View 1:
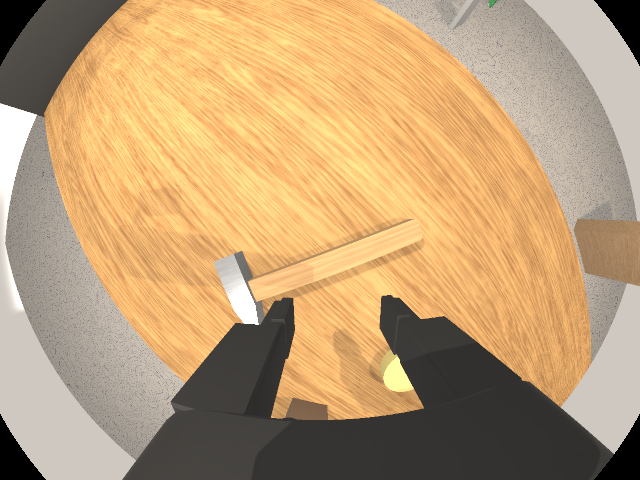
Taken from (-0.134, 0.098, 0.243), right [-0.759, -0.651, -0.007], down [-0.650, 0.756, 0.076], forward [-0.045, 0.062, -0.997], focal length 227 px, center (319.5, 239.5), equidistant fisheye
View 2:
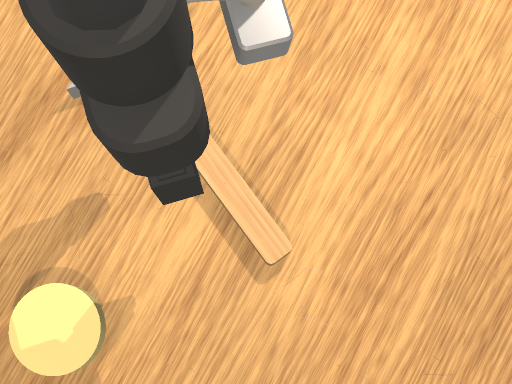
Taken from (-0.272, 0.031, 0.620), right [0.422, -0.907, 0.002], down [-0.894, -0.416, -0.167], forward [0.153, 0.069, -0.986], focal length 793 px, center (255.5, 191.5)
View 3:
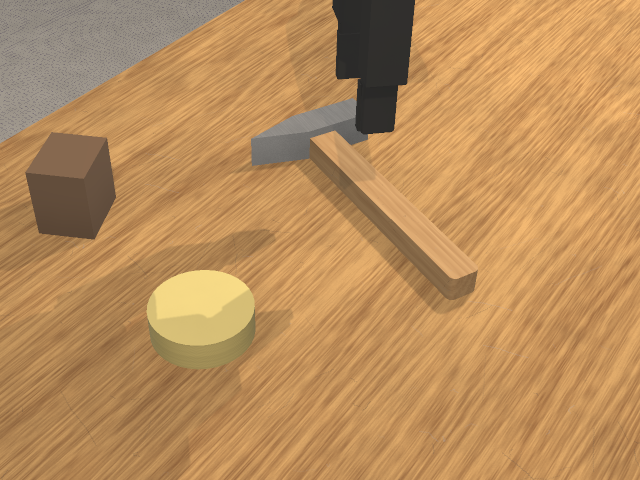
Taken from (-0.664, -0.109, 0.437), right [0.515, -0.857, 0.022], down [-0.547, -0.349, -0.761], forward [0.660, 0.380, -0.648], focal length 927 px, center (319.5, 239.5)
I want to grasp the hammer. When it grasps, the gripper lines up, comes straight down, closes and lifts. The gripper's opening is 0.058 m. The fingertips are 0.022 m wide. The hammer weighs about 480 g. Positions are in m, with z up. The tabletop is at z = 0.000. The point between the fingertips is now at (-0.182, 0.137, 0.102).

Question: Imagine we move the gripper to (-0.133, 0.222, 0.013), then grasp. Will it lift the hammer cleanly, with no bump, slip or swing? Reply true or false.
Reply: true

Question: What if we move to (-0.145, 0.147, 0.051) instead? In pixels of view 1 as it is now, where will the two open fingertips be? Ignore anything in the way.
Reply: (261, 273) and (327, 273)

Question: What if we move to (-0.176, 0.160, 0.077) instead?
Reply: (274, 317) and (346, 317)

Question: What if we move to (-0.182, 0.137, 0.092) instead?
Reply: (296, 309) and (376, 306)

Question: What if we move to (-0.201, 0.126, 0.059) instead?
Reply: (325, 300) and (391, 297)
